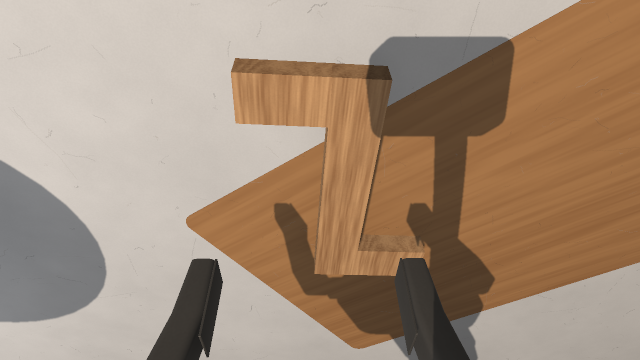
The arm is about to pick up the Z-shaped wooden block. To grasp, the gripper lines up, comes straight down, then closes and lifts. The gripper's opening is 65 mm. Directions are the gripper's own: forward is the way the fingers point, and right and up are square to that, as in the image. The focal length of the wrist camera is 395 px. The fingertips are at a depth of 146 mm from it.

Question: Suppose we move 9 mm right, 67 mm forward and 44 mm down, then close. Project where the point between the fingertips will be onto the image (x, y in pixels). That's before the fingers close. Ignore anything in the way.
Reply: (325, 217)

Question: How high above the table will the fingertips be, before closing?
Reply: 5 mm

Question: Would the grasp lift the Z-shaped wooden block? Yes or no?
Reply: Yes

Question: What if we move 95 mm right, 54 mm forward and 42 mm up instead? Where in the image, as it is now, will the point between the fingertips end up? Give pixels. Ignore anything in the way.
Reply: (544, 96)

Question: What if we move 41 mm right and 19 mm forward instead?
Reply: (409, 229)

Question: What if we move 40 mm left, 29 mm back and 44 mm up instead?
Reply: (141, 262)

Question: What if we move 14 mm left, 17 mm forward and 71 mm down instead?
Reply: (283, 323)

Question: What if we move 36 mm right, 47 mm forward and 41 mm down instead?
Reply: (376, 241)

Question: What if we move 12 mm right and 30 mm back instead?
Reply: (346, 350)

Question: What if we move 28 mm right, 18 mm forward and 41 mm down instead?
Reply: (368, 289)
